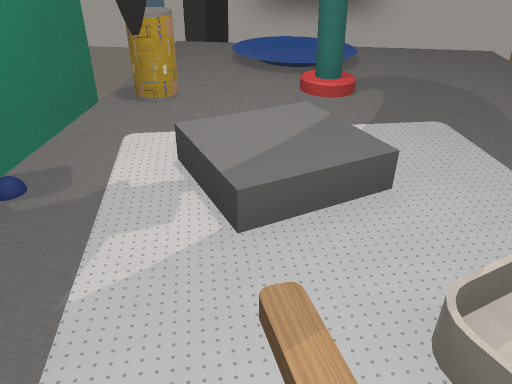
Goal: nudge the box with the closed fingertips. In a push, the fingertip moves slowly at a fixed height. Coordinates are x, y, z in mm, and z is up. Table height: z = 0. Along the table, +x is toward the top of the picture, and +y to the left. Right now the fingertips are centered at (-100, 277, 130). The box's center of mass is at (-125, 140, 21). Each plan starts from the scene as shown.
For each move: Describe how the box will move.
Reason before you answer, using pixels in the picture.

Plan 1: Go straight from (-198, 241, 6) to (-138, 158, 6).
Center of mass: (279, 154)
Path: (167, 204) to (261, 173)
The line of the push goes through the center of mass.
That leaves almost no lever to turn it.
Answer: It slides along with almost no turn.

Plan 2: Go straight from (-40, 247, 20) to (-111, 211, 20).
Center of mass: (279, 154)
Path: (185, 123) to (210, 148)
Looking along the push, its line passes 56 mm right of the center of mass.
Pushing on the right turns it counterclockwise.
Answer: It slides, and turns counterclockwise by about 10° (seen from above).
